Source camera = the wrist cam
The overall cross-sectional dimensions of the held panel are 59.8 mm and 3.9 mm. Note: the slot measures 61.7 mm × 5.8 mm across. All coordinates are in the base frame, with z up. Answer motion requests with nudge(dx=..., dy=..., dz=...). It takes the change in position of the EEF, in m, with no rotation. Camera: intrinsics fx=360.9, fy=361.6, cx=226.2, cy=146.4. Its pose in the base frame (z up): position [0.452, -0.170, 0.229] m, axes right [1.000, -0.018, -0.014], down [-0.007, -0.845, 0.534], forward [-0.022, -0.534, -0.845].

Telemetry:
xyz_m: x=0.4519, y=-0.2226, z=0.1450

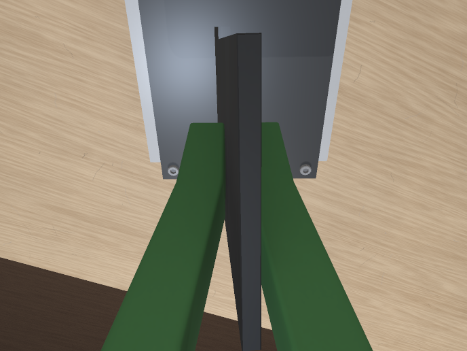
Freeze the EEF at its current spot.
nudge(dx=0.0000, dy=0.0000, dz=0.0000)

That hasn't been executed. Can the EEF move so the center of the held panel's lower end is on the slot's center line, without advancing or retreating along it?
nudge(dx=0.0002, dy=0.0025, dz=0.0000)
